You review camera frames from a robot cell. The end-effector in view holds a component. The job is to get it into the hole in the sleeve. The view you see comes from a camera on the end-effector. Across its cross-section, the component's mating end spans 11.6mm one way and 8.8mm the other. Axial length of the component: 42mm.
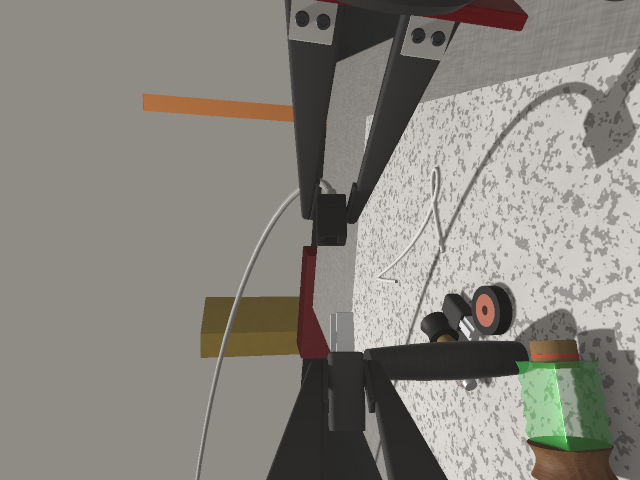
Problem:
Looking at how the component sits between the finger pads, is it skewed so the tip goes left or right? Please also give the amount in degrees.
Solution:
Right, 0.2°

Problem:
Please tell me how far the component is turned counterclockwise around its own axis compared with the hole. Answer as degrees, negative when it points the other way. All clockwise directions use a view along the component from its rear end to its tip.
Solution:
-0.2

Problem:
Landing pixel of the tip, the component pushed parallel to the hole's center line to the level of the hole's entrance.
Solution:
[341, 205]

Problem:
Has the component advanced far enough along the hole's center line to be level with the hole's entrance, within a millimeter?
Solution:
No

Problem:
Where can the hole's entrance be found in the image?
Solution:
[331, 241]

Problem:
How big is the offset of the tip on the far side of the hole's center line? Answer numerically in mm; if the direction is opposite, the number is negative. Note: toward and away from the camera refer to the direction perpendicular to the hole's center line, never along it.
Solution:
-46

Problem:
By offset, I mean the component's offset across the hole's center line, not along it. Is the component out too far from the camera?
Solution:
No

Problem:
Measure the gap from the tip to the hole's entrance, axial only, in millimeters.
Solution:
48 mm

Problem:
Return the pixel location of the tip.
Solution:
[343, 314]

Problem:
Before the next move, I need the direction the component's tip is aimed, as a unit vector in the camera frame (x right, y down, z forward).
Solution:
[0.00, -0.94, 0.35]
